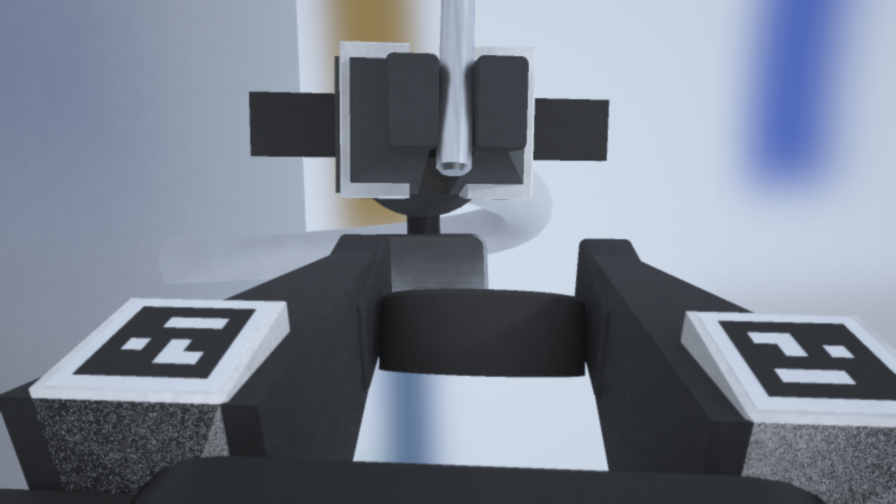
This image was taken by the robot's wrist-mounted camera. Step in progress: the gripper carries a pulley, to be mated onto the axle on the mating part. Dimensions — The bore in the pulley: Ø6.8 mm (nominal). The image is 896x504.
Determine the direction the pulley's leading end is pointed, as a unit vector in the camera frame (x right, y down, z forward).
[0.03, -0.99, 0.17]

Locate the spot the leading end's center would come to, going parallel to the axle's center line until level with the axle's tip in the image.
(484, 173)

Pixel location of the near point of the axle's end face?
(453, 169)

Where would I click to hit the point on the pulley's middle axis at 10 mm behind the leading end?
(481, 357)

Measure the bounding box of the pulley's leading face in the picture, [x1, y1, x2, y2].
[382, 288, 584, 304]

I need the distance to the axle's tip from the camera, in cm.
10.9 cm

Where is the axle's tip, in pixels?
(453, 172)

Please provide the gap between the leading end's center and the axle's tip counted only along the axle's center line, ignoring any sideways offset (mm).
22.0 mm

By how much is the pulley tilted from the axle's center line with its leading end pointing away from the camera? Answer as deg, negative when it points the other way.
0

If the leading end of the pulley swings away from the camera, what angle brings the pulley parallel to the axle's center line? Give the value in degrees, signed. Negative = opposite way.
0

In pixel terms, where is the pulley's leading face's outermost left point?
(383, 295)

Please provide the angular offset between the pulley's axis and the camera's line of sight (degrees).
85°

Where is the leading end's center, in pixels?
(482, 297)
